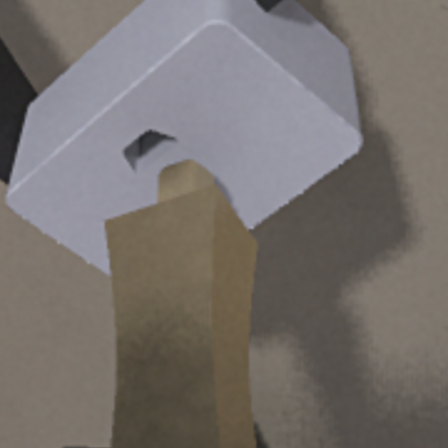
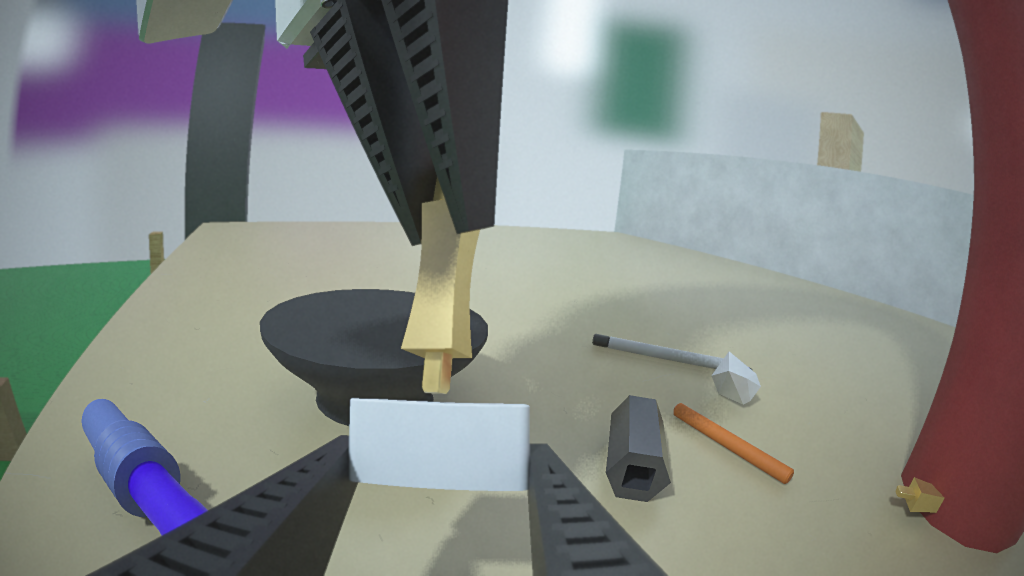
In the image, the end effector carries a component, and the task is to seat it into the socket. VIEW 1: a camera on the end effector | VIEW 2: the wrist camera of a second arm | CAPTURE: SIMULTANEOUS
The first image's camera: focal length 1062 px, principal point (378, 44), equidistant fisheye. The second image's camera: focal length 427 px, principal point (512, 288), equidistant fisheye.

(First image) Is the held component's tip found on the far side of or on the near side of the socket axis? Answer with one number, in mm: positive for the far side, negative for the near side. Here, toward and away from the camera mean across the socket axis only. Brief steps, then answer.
The first image: tip at (181, 170), socket at (147, 149)
The second image: tip at (433, 392), socket at (439, 403)
Let g be the gap along the axis, d the offset away from the first image's camera, and s the offset to the right in the first image
s ≈ 3.7 mm
In the first image it looks 1.8 mm out along the axis: 0.64 g + 0.77 d - 0.02 s = 1.8
In the second image it looks 2.1 mm out along the axis: 1.0 g + 0.01 d + 0.01 s = 2.1
Solving: g = 2.1 mm, d = 0.7 mm
Final answer: +0.7
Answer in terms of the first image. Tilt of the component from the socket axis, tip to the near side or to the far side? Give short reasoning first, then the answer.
If it were straight, the component would be seen about 41° from end-on
It's seen about 46° from end-on
Its back end leans 46 - 41 = 5° to the far side, so its tip points to the near side
Final answer: Near side
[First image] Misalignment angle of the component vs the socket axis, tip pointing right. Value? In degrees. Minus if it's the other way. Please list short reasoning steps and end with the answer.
Tip at (181, 170)
20 mm back along its center line: (182, 331)
If it were straight, that would be at (174, 318)
The difference has a component of 10.0 px right
At about 11.25 px/mm, that's 10.0 / 11.25 = 0.9 mm
Its back end leans asin(0.9 / 20) = 3° that way, so its tip points left
Final answer: -3
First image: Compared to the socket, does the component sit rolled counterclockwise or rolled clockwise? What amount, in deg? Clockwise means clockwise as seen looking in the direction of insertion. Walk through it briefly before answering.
Across its tip, its midline runs from (160, 177) to (202, 163)
Matched to the socket, that would run from (165, 182) to (197, 158)
So it's rolled about 21° clockwise
Final answer: 21° clockwise
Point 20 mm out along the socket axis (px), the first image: (133, 292)
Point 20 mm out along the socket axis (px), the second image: (442, 304)
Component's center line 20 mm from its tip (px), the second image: (442, 300)
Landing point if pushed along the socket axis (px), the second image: (433, 402)
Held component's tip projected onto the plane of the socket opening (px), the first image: (182, 157)
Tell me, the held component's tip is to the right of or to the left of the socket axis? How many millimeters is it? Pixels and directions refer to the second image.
1.3 mm left
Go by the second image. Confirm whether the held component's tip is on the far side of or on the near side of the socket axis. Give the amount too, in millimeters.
3.6 mm to the far side
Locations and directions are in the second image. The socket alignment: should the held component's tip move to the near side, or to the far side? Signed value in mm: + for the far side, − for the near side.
-3.6
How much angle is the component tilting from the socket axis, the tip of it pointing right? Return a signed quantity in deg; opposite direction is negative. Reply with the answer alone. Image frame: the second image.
-3
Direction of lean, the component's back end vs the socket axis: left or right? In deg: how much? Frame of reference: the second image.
3° right
